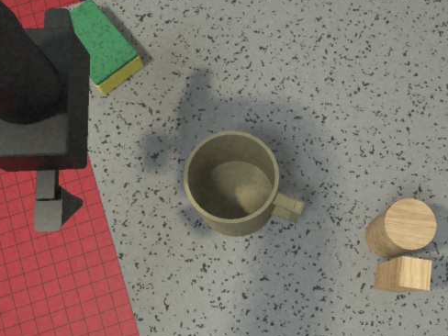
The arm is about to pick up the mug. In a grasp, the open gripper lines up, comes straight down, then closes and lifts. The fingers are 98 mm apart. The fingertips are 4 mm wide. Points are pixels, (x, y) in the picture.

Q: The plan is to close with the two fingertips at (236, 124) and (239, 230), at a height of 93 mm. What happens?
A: The fingers miss it, and close on air.
